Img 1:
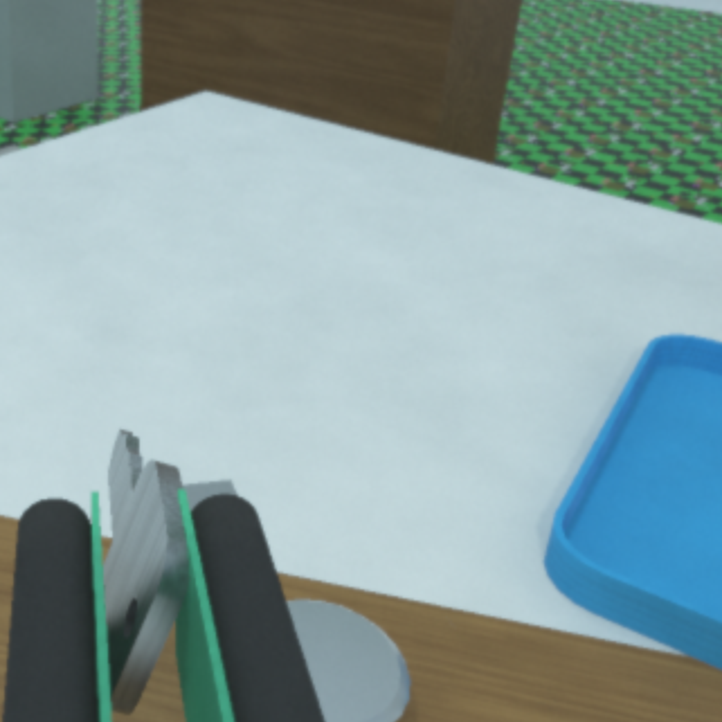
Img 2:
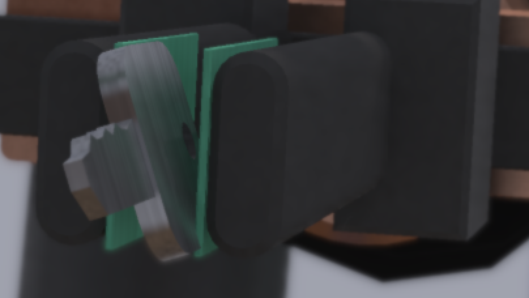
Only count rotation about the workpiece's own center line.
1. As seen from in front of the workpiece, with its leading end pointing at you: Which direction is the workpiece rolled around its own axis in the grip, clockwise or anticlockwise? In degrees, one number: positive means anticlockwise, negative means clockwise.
20

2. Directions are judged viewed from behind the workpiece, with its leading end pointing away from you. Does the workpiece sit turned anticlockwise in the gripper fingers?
no

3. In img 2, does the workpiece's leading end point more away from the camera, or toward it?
toward
